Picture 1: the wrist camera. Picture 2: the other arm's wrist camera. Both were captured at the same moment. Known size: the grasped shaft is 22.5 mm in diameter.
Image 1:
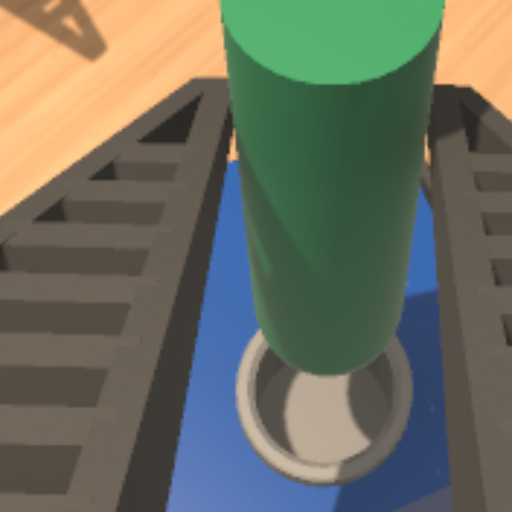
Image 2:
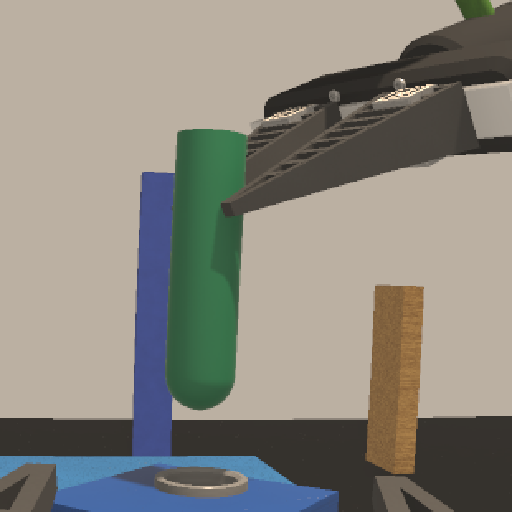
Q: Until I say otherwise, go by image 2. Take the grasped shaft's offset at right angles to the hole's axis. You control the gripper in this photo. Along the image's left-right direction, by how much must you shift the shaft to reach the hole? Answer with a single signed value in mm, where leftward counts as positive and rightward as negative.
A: -2 mm
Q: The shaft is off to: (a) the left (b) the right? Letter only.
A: a
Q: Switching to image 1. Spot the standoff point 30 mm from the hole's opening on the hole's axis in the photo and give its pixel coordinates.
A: (328, 317)
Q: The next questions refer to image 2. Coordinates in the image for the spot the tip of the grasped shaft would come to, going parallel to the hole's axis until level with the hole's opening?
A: (196, 476)
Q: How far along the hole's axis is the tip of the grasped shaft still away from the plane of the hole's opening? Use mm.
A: 22 mm
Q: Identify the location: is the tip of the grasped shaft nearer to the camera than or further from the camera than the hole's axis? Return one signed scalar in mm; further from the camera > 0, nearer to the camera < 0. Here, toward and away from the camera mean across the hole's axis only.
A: -1
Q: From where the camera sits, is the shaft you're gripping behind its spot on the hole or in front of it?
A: In front
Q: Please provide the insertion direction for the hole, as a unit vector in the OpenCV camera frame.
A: [-0.04, 1.00, 0.05]
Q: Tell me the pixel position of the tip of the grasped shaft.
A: (198, 408)
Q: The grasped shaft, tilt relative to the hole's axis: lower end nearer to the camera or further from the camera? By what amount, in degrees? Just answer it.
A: 1° further
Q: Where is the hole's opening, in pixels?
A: (201, 476)
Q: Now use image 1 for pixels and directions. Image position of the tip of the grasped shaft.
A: (328, 323)
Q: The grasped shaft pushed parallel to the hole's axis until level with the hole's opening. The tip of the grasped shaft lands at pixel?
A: (325, 372)
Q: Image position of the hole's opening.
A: (324, 384)
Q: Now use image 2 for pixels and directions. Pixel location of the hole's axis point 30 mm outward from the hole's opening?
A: (204, 385)
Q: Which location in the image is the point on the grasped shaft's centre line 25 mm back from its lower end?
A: (202, 331)
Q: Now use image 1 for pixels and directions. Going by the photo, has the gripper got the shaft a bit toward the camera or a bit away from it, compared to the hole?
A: A bit away from the camera, 2 mm.
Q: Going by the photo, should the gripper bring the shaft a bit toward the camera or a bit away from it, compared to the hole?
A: A bit toward the camera, 2 mm.
